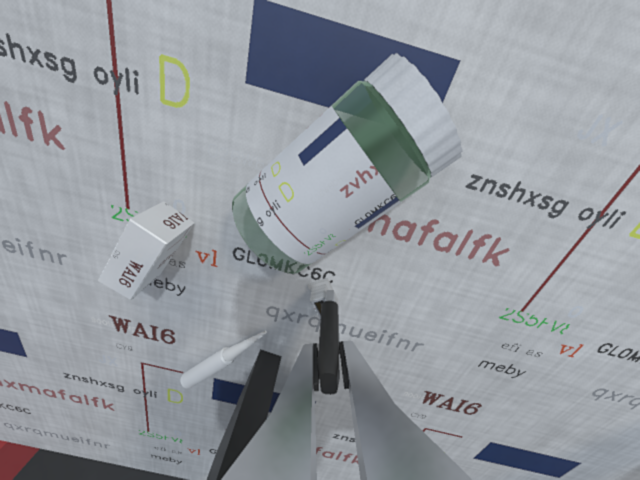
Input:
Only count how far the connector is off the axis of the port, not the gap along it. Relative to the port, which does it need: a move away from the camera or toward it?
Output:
away

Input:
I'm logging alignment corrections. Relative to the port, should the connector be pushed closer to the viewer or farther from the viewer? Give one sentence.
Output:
It should be pushed farther from the viewer.

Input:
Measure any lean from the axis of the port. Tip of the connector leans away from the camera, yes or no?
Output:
No

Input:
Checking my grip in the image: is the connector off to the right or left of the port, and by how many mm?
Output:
Right, 4.4 mm

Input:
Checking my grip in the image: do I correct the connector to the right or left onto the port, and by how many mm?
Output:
Left, 4.4 mm

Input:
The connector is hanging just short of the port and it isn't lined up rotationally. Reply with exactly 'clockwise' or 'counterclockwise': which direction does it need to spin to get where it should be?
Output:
counterclockwise
